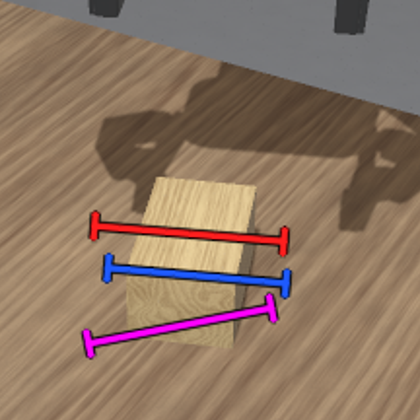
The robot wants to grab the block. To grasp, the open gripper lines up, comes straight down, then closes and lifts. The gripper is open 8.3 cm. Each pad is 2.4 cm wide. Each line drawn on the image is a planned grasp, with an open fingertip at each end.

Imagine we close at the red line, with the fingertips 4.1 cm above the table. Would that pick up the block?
No.
